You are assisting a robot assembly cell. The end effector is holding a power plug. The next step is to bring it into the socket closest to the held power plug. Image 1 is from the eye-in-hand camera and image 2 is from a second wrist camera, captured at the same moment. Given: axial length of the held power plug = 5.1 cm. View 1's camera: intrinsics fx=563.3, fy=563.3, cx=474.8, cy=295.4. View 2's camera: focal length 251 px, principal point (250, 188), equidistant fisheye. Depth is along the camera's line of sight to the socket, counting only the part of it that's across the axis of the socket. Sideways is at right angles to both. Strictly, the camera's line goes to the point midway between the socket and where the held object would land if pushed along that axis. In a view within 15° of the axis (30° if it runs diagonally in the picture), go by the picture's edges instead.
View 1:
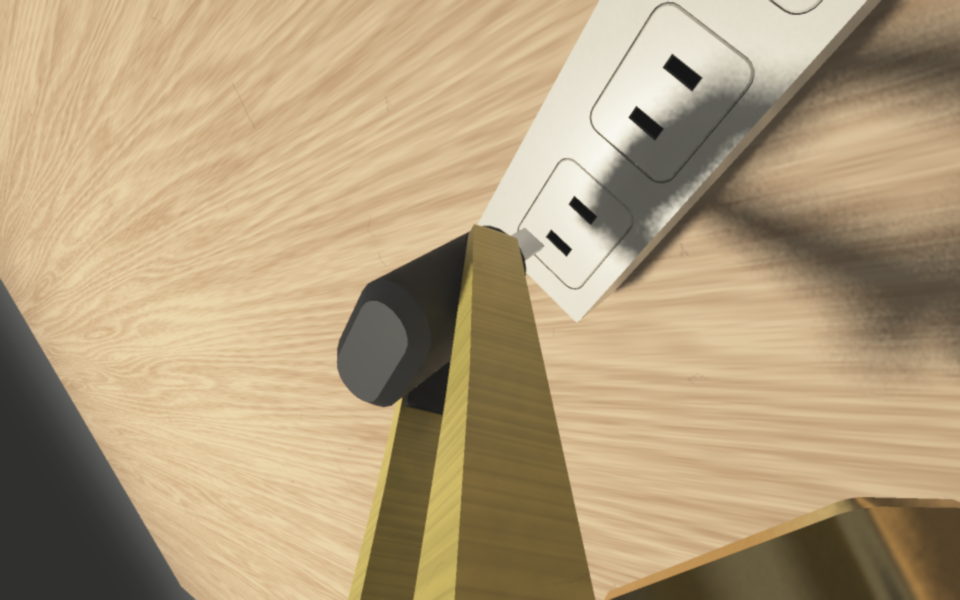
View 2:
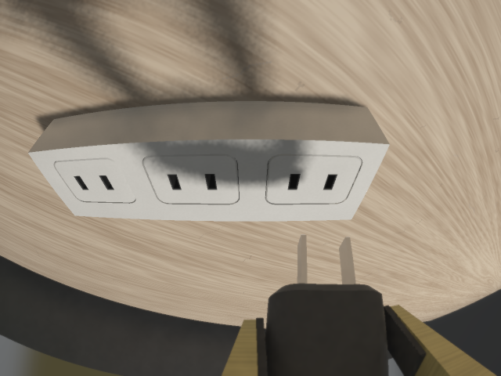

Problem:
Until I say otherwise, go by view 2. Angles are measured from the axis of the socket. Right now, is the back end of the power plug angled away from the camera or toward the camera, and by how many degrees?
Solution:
Toward the camera, 5 degrees
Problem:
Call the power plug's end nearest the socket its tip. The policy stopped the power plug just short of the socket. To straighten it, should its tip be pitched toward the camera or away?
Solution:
Its tip should be pitched toward the camera.
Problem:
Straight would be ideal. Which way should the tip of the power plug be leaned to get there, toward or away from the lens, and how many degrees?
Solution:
Toward the lens, 5°
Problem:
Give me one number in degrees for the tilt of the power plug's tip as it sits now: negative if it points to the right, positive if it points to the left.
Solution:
-5°
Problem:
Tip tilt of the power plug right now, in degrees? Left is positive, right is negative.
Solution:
-5°
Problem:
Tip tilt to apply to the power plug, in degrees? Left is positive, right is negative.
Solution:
+5°
